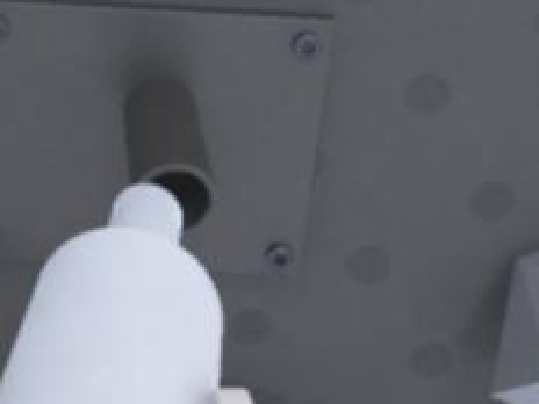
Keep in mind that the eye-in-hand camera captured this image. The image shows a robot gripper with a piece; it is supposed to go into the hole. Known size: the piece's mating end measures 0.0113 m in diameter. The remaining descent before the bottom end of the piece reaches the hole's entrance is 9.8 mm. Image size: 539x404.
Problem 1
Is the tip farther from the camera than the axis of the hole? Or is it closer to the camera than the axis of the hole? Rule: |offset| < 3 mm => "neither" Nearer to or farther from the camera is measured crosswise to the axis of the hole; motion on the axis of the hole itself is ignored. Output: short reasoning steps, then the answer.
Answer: Tip at [147, 214], hole at [175, 202]
Gap along the axis ≈ 9.8 mm
Pushed straight in, it lands at [143, 183]
Its miss has a component of 23.2 px closer to the camera
Scale that way ≈ 5.05 px/mm
Offset = 23.2 / 5.05 = 4.6 mm
Final answer: Closer
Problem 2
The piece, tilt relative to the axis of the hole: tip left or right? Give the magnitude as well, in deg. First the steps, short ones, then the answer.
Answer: Tip at [147, 214]
30 mm back along its center line: [125, 320]
If it were straight, that would be at [162, 336]
The difference has a component of 34.7 px left
At about 7.27 px/mm, that's 34.7 / 7.27 = 4.8 mm
Its back end leans asin(4.8 / 30) = 9° that way, so its tip points right
Final answer: Right, 9°
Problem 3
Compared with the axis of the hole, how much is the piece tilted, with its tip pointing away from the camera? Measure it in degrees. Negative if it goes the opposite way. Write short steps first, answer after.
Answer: Tip at [147, 214]
30 mm back along its center line: [125, 320]
If it were straight, that would be at [162, 336]
The difference has a component of 17.8 px closer to the camera
At about 6.17 px/mm, that's 17.8 / 6.17 = 2.9 mm
Its back end leans asin(2.9 / 30) = 6° that way, so its tip points farther from the camera
Final answer: 6
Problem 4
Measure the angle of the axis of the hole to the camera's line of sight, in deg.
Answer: 32°
